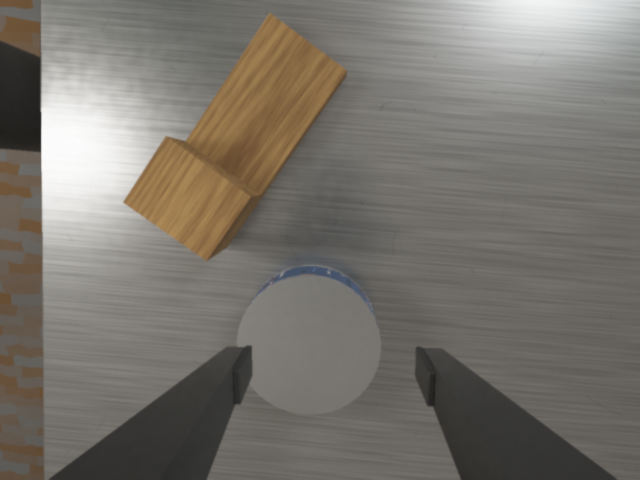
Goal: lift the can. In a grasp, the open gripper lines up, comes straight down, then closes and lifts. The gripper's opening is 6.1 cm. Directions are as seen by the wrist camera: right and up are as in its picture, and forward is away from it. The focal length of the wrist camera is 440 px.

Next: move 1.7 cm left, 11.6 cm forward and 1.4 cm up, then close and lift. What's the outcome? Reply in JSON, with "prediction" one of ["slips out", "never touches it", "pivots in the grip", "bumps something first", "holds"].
{"prediction": "bumps something first"}

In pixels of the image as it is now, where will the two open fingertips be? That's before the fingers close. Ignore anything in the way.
[253, 289] and [349, 289]

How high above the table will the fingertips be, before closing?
0.8 cm

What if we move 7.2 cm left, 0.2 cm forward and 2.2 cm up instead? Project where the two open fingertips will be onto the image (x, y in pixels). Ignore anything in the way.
[64, 299] and [222, 300]

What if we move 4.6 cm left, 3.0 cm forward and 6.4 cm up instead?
[158, 198] and [295, 197]

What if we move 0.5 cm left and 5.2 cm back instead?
[202, 415] and [440, 418]

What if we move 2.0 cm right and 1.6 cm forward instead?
[307, 350] and [456, 351]
